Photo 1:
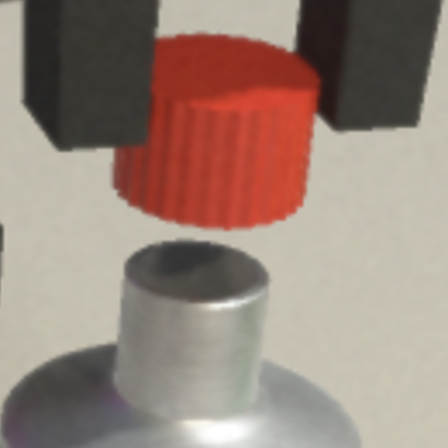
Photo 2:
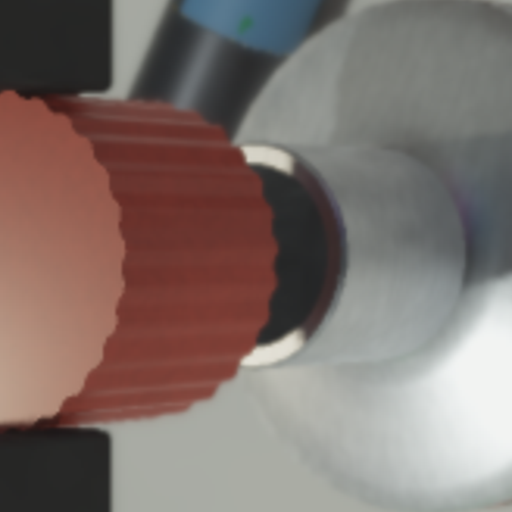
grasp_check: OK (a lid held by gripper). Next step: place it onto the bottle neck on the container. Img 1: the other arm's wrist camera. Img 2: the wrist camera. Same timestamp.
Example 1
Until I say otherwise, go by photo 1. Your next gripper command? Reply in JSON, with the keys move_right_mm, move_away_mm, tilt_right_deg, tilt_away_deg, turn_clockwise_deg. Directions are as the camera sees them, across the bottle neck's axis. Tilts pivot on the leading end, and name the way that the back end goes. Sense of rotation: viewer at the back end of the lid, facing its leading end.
{"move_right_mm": -0.2, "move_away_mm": -0.1, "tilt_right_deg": 0, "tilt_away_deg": 0, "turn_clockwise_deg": 0}
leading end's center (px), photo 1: [208, 187]
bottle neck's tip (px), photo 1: [197, 271]
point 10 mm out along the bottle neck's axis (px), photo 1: [206, 181]
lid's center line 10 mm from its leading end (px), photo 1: [218, 94]
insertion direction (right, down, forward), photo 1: [-0.05, 0.88, 0.46]
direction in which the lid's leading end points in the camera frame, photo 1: [-0.05, 0.88, 0.47]
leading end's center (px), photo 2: [148, 260]
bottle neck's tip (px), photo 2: [250, 255]
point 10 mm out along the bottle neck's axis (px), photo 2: [141, 256]
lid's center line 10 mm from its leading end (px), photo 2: [24, 261]
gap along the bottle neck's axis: 9.4 mm
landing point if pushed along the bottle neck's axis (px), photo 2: [250, 258]
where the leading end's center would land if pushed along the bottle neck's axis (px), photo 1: [199, 271]
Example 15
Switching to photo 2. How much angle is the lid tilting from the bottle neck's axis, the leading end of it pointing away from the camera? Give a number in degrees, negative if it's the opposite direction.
0
